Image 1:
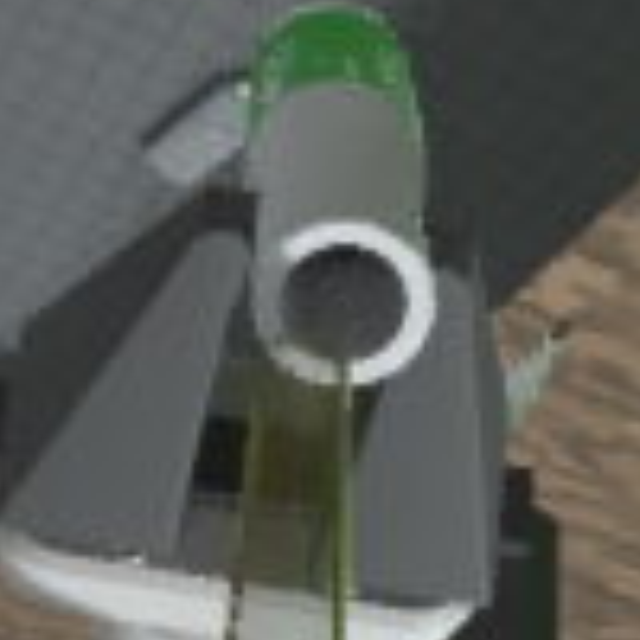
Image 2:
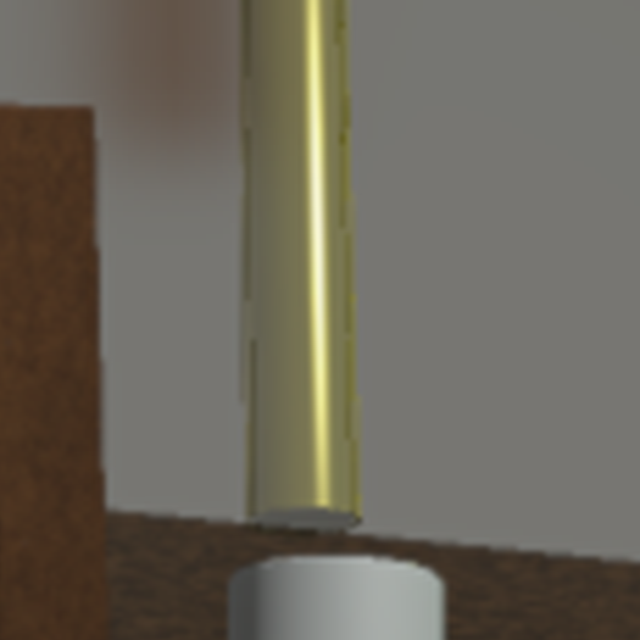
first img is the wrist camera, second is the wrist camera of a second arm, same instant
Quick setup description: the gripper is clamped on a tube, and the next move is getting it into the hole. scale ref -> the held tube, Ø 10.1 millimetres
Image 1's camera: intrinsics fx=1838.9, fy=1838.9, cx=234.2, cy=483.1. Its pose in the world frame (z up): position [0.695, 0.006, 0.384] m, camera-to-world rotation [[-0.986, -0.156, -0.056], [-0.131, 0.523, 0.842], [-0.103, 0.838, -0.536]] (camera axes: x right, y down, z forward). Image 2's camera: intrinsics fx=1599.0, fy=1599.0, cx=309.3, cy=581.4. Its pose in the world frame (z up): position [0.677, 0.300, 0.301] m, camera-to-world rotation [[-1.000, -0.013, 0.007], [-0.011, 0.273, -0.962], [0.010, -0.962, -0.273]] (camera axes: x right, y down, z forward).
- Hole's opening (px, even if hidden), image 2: (335, 580)
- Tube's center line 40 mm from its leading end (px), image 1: (289, 571)
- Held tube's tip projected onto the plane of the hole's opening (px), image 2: (302, 561)
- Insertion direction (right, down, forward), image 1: [0.03, -0.48, 0.87]
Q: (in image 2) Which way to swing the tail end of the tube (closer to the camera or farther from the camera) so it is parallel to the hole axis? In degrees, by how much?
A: Farther, 0.5°
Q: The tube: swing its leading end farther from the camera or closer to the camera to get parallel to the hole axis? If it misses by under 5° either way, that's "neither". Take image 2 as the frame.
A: neither
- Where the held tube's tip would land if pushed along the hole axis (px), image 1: (303, 360)
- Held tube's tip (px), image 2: (302, 522)
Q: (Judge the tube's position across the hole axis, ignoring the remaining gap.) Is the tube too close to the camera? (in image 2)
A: Yes.
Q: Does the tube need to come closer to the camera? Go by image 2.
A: No.
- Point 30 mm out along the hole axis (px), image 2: (339, 273)
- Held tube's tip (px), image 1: (303, 374)
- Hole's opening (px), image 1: (343, 304)
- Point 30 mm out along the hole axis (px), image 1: (350, 434)
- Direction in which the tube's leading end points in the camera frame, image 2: [0.02, 0.98, -0.21]
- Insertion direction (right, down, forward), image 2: [-0.01, 0.98, -0.22]
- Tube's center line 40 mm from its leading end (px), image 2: (294, 103)
